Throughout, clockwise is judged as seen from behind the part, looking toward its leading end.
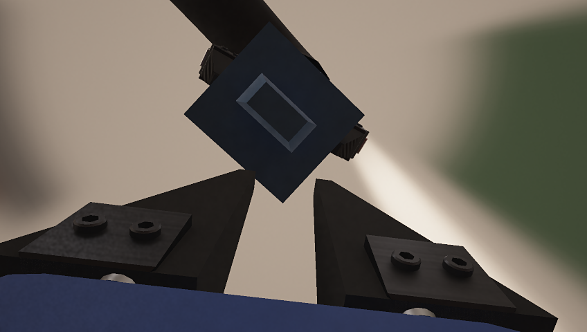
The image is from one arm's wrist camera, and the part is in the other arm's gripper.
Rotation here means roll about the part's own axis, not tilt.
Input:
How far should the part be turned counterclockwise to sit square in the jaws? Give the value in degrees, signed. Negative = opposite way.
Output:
-14
